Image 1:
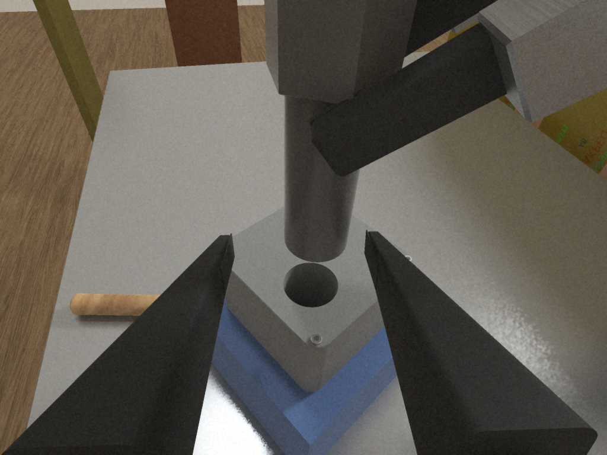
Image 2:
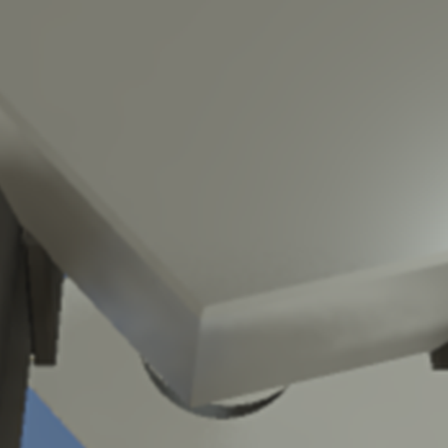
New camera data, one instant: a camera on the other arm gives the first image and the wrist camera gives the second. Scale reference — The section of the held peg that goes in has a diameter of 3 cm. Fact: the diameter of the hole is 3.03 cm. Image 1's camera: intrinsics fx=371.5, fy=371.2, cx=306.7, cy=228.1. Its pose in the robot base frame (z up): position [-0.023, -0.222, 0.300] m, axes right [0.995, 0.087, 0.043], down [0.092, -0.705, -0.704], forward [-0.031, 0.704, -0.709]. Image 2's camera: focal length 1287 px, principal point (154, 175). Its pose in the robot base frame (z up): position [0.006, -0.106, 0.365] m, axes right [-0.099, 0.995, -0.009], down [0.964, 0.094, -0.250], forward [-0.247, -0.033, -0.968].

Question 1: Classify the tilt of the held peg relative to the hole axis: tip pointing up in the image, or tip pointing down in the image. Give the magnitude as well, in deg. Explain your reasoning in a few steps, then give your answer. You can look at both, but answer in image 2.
Tip at (226, 305)
50 mm back along its center line: (242, 238)
If it were straight, that would be at (246, 238)
The difference has a component of 0.1 px up in the image
At about 8.6 px/mm, that's 0.1 / 8.6 = 0.0 mm
Its tail end leans asin(0.0 / 50) = 0° that way
So: 0°

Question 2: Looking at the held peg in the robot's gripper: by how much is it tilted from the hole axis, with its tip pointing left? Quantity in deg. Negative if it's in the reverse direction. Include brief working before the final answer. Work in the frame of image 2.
Tip at (226, 305)
50 mm back along its center line: (242, 238)
If it were straight, that would be at (246, 238)
The difference has a component of 3.8 px left
At about 8.77 px/mm, that's 3.8 / 8.77 = 0.4 mm
Its tail end leans asin(0.4 / 50) = 0° that way
So: 0

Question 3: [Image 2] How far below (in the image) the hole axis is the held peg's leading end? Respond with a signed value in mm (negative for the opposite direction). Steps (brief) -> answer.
Tip at (226, 305), hole at (221, 334)
Gap along the axis ≈ 37.8 mm
Pushed straight in, it lands at (217, 336)
Its miss has a component of 2.8 px down in the image
Scale that way ≈ 5.55 px/mm
Offset = 2.8 / 5.55 = 0.5 mm
So: +0.5
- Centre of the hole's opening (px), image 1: (310, 283)
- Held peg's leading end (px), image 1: (315, 237)
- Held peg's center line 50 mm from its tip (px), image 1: (323, 148)
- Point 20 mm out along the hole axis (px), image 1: (312, 260)
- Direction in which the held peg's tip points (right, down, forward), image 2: [0.02, 0.25, 0.97]
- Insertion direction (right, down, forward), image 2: [0.01, 0.25, 0.97]
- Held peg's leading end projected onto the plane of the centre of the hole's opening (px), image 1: (311, 285)
